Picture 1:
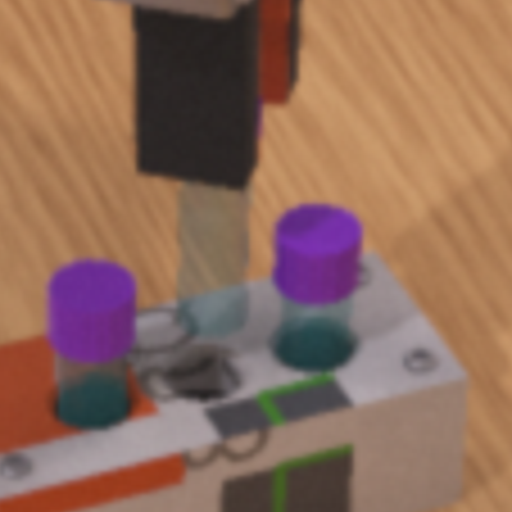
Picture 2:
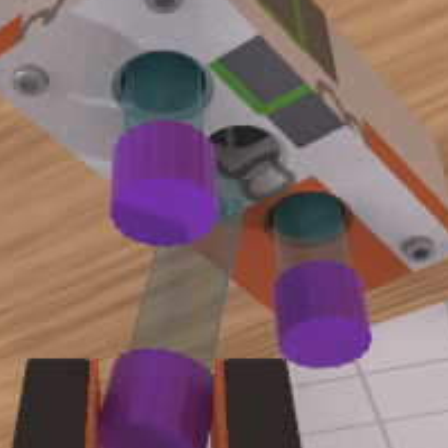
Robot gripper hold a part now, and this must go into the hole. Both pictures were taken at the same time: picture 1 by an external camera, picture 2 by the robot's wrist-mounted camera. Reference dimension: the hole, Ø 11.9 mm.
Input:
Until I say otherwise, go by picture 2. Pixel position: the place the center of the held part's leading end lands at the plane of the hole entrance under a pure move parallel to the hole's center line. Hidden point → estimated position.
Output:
(207, 160)

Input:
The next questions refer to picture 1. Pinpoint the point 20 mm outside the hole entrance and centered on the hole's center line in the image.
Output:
(205, 269)

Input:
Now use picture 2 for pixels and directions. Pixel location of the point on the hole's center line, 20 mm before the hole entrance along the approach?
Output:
(249, 269)

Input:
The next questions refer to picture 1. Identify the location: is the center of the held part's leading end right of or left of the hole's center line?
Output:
Right

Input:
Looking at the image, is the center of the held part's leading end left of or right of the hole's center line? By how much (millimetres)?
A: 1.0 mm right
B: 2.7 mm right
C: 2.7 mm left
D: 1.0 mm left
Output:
A

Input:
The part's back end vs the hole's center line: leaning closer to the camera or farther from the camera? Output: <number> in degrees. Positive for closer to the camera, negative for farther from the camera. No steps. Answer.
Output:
-13

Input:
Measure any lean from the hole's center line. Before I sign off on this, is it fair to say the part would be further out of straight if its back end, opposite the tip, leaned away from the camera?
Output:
Yes

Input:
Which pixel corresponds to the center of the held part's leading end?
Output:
(211, 324)

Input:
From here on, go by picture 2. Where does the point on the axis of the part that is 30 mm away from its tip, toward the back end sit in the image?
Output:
(165, 377)

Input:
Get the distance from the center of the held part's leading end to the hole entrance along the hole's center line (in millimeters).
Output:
5.8 mm

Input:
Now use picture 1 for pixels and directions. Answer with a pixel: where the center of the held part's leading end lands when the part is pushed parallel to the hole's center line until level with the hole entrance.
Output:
(210, 354)

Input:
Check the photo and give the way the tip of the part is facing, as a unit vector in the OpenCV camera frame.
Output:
[0.03, 0.88, 0.48]

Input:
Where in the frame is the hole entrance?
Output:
(204, 373)

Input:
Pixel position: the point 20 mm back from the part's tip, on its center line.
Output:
(214, 204)

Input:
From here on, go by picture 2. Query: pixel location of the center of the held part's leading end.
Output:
(209, 190)

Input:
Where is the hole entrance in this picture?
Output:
(240, 158)

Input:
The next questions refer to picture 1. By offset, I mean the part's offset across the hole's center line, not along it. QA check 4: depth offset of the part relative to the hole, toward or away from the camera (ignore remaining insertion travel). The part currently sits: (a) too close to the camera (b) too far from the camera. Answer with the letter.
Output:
b
